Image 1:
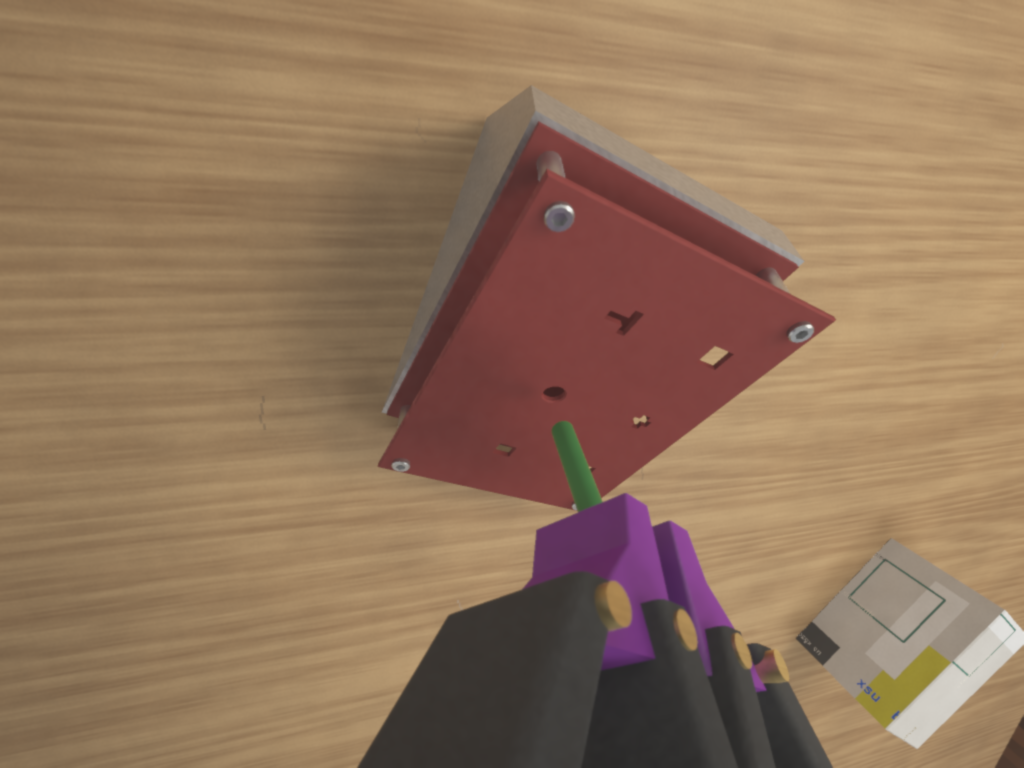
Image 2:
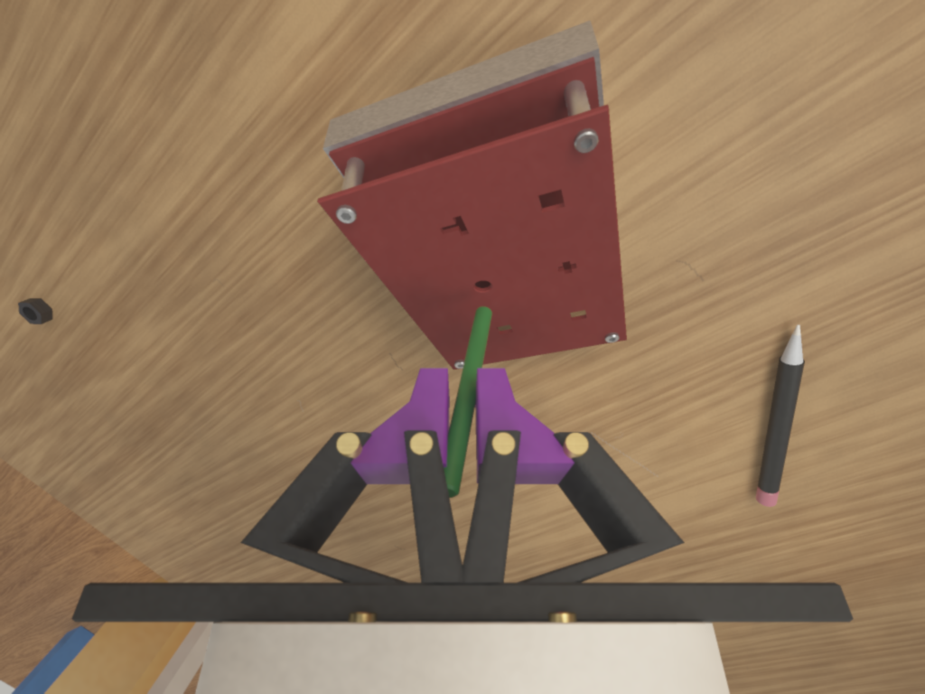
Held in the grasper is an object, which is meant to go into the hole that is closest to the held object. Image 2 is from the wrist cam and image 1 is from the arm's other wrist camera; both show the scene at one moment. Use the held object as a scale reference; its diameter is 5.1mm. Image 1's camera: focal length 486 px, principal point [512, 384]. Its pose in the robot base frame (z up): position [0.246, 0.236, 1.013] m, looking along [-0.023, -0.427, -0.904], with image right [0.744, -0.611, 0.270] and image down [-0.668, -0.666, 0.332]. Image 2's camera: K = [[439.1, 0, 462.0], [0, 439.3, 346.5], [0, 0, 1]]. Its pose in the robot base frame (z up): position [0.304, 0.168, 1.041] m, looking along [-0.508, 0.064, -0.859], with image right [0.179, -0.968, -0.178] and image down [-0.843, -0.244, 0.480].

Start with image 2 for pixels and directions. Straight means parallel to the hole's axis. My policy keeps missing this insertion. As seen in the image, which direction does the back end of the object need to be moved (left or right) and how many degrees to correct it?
Right, 8 degrees

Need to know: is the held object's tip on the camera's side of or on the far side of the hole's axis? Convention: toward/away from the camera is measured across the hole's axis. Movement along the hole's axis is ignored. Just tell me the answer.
camera's side

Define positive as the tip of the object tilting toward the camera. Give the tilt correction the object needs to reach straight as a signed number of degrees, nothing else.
17

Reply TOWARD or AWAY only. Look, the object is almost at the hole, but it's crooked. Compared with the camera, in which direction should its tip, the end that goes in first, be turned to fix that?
TOWARD
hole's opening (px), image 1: [554, 394]
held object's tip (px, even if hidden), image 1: [561, 428]
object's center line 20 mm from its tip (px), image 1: [583, 487]
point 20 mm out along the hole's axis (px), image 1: [562, 464]
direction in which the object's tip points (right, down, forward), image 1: [-0.13, -0.51, 0.85]
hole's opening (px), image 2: [482, 286]
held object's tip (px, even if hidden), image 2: [484, 312]
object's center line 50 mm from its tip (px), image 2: [456, 445]
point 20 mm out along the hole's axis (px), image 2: [484, 338]
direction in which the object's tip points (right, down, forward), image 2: [0.16, -0.67, 0.72]
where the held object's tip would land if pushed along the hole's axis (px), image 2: [483, 284]
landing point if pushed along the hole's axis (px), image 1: [557, 393]
